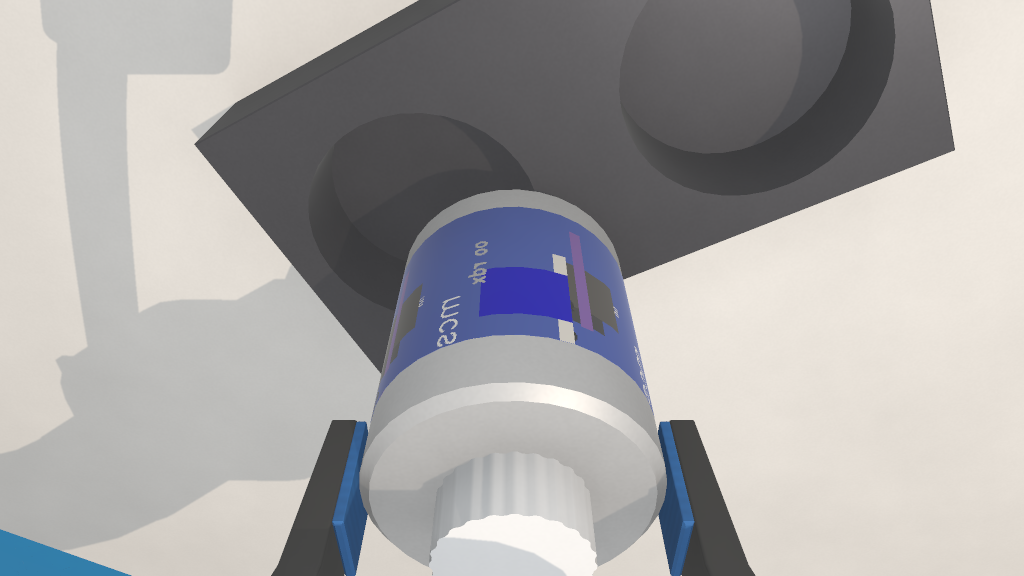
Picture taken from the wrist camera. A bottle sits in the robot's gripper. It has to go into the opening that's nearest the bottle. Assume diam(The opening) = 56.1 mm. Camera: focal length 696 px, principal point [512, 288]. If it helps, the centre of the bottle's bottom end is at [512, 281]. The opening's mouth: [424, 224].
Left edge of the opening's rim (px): [308, 207]
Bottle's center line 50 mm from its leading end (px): [512, 428]
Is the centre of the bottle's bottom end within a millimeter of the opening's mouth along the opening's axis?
Yes
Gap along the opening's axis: 1 mm
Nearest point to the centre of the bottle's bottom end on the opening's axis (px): [424, 226]
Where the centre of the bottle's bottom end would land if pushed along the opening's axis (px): [512, 279]
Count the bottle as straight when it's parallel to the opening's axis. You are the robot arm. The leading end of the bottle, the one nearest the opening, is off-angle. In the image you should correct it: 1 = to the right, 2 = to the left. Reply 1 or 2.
1
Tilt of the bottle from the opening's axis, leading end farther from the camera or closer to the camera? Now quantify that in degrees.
Closer, 0.6°
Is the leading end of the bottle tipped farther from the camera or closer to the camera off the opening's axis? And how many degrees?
Closer, 0.6°
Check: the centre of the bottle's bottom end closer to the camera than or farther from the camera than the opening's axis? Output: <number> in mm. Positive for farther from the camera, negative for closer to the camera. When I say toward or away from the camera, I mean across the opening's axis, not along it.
+12
